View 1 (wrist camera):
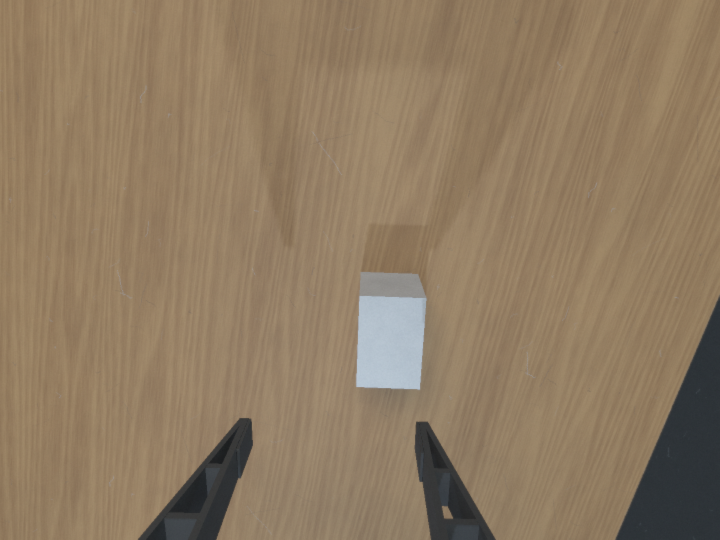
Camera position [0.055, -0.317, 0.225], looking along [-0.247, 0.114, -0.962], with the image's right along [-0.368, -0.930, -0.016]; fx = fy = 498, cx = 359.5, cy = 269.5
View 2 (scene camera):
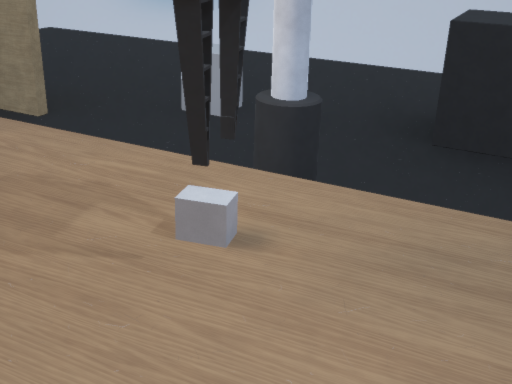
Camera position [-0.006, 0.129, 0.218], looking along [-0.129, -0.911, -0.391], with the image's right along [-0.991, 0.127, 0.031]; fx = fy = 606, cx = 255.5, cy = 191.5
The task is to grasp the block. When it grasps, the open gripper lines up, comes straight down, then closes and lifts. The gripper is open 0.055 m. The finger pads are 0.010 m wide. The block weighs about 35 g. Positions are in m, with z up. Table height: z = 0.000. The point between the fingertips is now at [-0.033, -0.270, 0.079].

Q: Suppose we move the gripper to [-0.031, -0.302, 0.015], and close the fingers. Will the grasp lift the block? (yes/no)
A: yes

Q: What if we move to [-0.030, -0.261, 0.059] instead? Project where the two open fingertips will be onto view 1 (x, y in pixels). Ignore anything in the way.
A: [237, 402] and [383, 405]
